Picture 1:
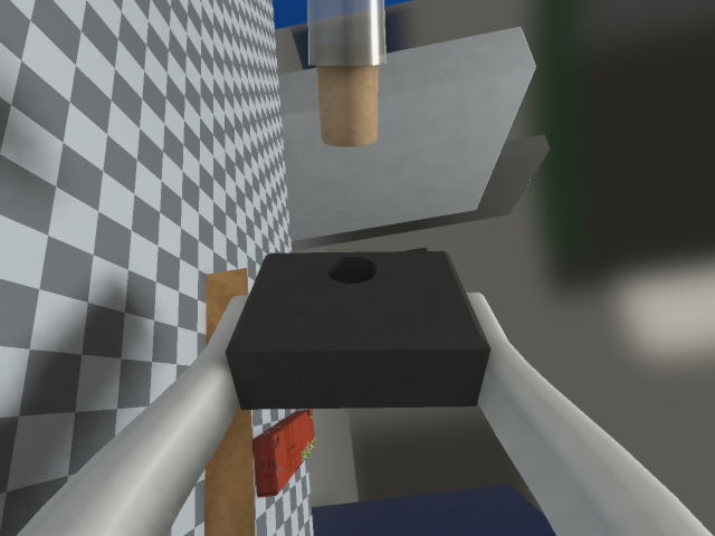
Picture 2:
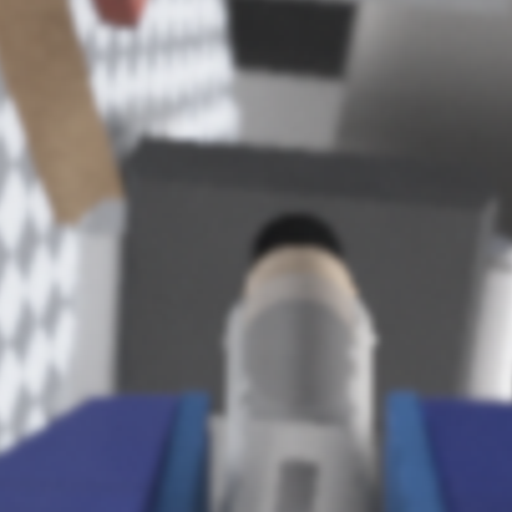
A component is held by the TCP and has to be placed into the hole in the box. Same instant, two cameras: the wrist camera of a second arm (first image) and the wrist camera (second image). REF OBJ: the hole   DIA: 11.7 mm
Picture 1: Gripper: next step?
Shift the component 4.4 mm to the near side. Then slide it straight in.
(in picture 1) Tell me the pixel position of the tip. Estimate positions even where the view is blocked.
(349, 140)
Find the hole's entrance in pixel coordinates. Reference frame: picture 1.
(352, 269)
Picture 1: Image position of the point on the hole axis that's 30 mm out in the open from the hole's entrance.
(349, 133)
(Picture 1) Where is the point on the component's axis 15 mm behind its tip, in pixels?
(347, 53)
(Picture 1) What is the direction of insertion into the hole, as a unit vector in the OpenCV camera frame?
[0.01, 0.85, 0.53]
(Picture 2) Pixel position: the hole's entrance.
(296, 256)
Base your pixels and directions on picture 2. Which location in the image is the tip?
(299, 296)
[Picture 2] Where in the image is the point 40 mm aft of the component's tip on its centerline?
(299, 465)
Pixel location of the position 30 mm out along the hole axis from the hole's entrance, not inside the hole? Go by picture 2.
(296, 342)
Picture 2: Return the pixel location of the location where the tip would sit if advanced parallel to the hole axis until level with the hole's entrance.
(299, 223)
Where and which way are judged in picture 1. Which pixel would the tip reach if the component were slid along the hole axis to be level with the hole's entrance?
(351, 259)
